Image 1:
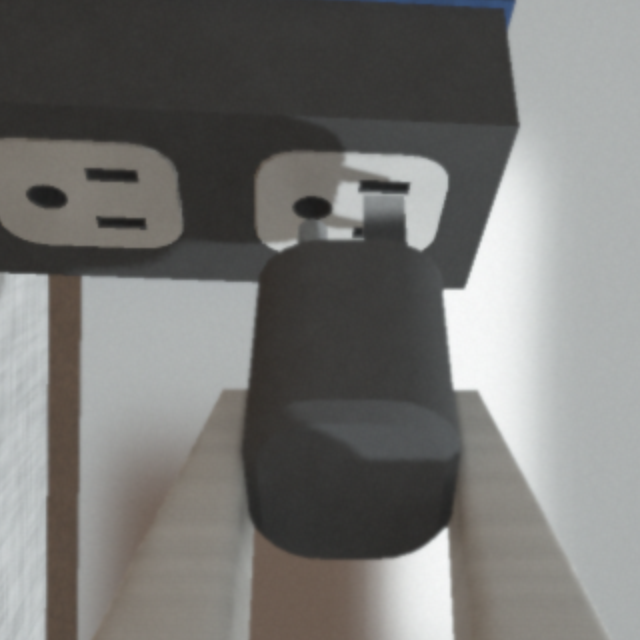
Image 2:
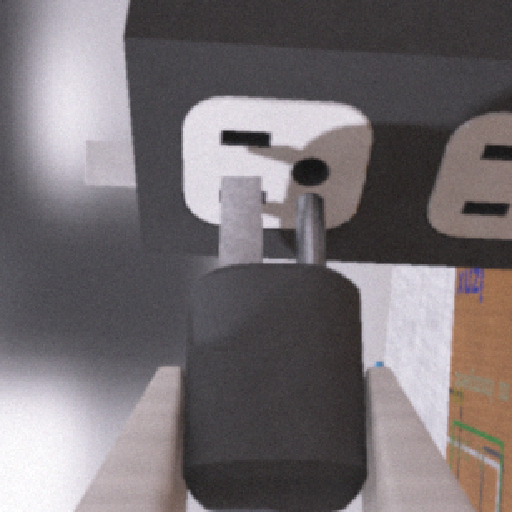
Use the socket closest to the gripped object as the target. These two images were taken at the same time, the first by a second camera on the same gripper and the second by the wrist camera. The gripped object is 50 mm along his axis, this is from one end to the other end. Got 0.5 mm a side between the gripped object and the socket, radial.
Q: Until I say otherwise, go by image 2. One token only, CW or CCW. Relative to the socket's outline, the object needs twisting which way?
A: CW
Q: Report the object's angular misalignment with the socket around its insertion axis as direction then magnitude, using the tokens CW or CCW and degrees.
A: CCW 4.0
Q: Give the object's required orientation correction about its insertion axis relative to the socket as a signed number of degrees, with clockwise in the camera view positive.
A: 4.0°
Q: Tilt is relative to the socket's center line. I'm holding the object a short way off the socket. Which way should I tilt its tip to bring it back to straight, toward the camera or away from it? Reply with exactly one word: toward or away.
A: away
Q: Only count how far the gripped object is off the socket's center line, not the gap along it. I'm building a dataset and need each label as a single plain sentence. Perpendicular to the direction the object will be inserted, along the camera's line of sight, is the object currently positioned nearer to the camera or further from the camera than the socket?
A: It is positioned further from the camera.
